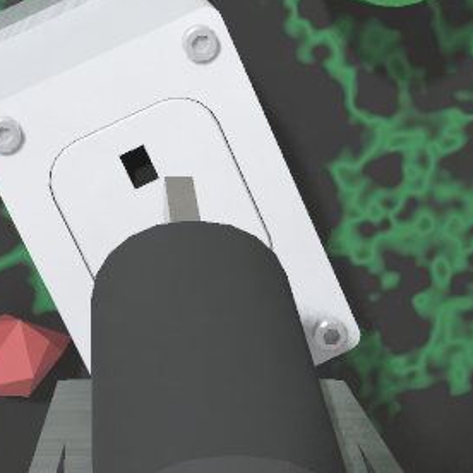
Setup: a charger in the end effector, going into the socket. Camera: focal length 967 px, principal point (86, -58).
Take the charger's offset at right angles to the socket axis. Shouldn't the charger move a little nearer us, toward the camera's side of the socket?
No
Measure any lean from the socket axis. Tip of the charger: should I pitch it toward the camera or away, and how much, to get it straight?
Away, 7.6°
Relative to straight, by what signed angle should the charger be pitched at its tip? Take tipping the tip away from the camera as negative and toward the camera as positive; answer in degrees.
-7.6°
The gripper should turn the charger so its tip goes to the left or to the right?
So the tip goes to the left.
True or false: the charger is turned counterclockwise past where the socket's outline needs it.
False
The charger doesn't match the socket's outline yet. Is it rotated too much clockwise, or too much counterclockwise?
It's rotated too much clockwise.
